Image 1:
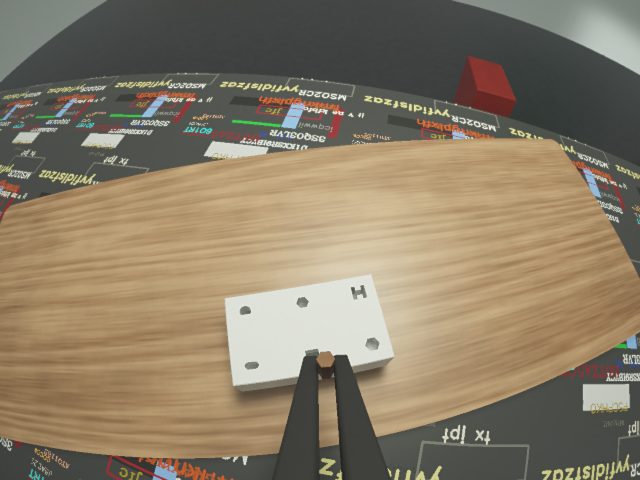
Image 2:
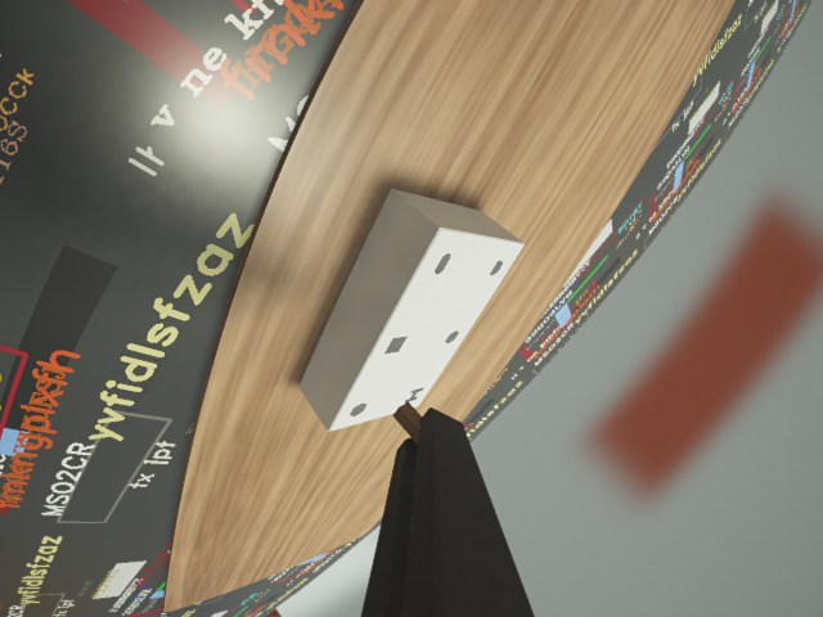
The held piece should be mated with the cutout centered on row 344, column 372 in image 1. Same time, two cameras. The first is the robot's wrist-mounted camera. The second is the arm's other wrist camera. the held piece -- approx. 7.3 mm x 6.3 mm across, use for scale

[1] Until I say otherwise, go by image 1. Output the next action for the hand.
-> Swing the held piece's back end 2 deg right, pivoting on its leading end. Twist it 9 deg counterclockwise, as seen from its back end. Move the held piece 26.3 mm right and 19.8 mm up in the image. Then guide it straight in.
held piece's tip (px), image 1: (326, 372)
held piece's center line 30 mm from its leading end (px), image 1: (325, 359)
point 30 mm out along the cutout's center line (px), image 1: (382, 327)
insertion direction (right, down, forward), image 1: [-0.01, 0.54, 0.84]
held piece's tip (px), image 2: (401, 410)
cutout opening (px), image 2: (358, 409)
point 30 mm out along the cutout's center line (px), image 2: (405, 470)
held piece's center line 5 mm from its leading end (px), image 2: (412, 421)
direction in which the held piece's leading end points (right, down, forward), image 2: [-0.62, -0.59, 0.52]
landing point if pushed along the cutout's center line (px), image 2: (359, 358)
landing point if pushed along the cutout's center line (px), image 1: (324, 380)
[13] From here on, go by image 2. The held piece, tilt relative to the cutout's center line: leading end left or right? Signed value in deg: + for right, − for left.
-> -2
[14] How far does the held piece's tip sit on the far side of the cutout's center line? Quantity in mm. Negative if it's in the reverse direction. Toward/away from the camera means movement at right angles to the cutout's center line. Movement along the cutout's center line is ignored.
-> -30.8
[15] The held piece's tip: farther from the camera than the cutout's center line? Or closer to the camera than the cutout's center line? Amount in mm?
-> closer, 30.8 mm
